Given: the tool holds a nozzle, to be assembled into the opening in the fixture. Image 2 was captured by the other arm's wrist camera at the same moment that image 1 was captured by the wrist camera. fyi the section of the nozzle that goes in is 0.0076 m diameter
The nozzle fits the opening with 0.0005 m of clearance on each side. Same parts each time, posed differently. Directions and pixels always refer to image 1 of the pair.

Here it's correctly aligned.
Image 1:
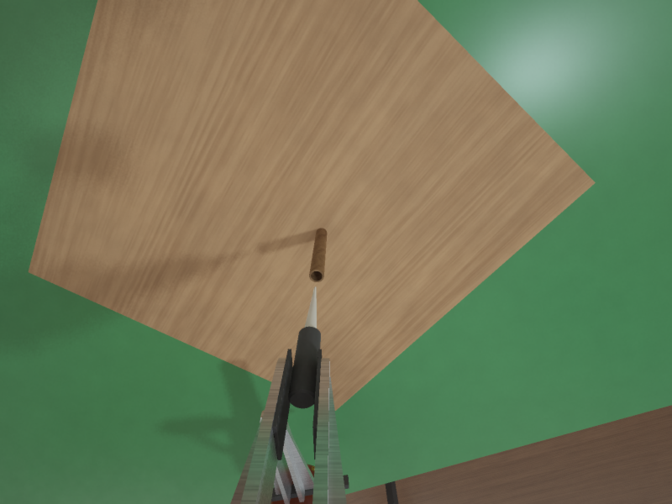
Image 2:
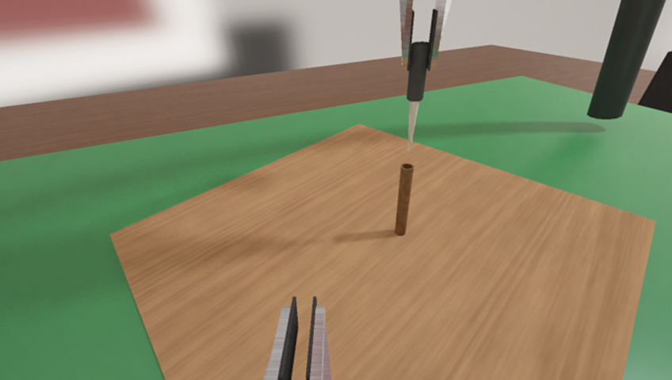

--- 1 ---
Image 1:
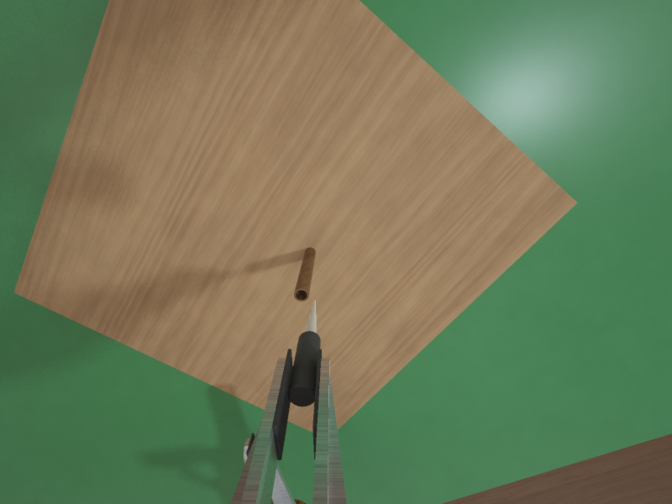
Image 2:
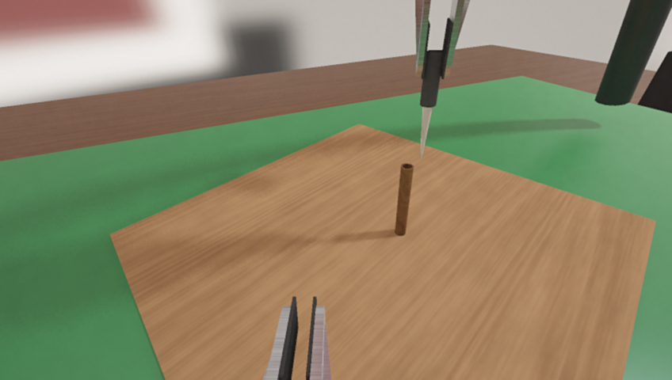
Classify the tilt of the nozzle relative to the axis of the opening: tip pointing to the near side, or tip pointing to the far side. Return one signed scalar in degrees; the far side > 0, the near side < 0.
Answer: 5
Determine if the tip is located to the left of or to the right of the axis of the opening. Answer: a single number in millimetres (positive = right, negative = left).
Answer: 10.4
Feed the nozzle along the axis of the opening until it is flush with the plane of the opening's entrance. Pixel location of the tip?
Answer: (315, 294)
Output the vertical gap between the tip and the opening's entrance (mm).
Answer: 9.0

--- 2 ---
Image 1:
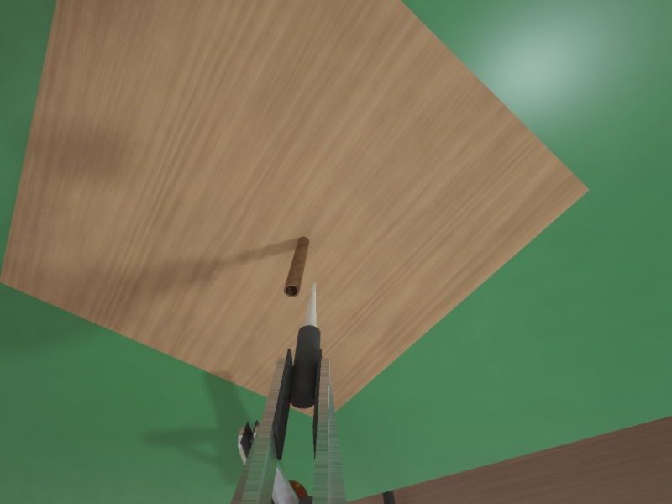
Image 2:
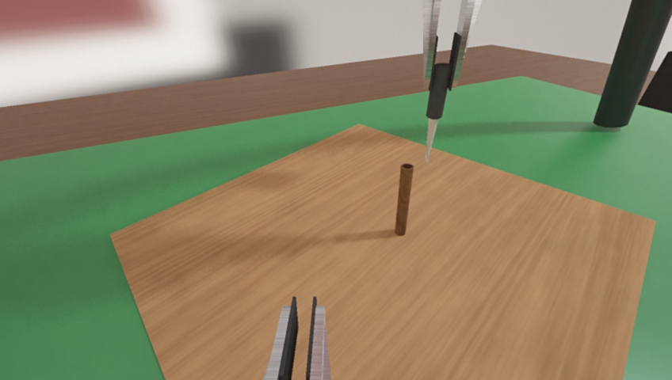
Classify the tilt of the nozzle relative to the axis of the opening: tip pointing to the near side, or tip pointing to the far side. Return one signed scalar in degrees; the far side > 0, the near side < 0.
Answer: -3
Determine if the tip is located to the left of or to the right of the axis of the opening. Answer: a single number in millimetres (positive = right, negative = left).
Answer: 14.8
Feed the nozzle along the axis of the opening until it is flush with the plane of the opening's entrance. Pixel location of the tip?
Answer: (314, 283)
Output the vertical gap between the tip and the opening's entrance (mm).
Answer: 0.2

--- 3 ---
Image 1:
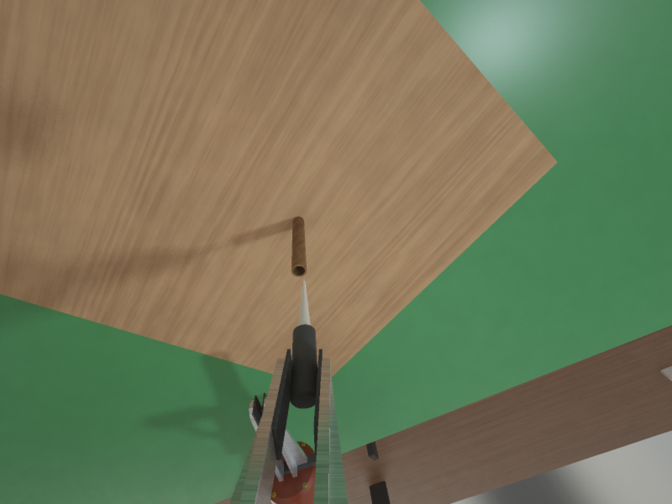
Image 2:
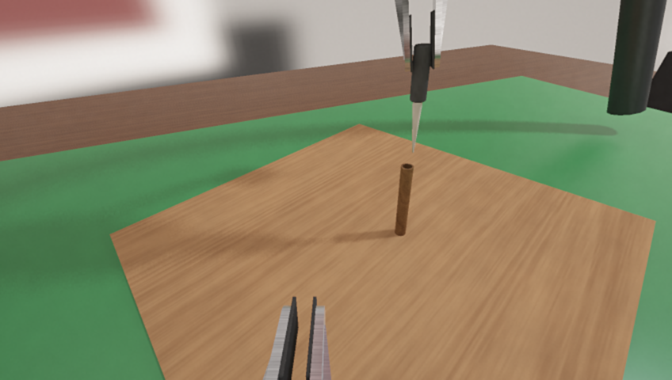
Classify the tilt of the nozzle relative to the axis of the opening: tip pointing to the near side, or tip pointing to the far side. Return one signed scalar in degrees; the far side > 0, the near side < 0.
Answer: 0
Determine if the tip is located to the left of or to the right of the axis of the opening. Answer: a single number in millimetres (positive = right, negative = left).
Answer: 3.3
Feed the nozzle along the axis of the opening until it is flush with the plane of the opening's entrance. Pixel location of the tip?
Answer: (303, 269)
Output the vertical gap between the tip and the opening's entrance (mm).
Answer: 13.6

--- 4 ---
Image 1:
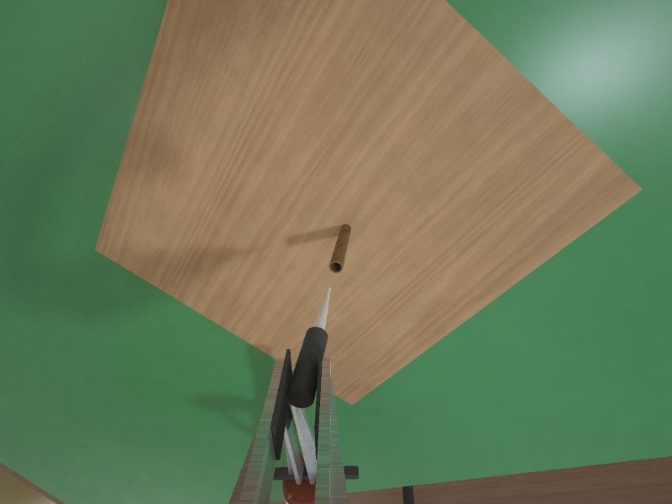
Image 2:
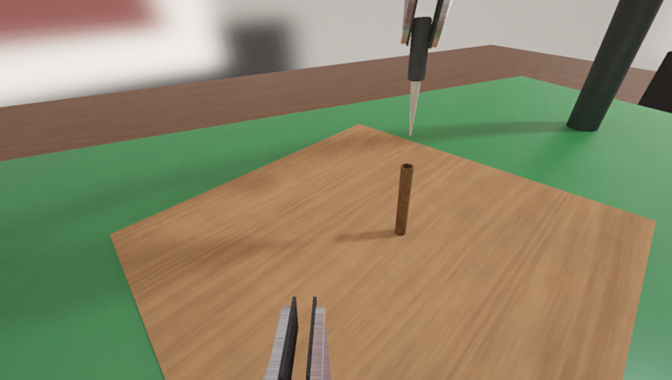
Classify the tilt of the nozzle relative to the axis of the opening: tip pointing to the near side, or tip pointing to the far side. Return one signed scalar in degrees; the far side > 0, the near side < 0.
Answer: 0
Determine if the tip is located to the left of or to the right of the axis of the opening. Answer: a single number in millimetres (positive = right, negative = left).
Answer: -0.3
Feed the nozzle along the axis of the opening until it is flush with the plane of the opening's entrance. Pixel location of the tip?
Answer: (335, 267)
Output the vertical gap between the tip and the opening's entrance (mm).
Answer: 29.7
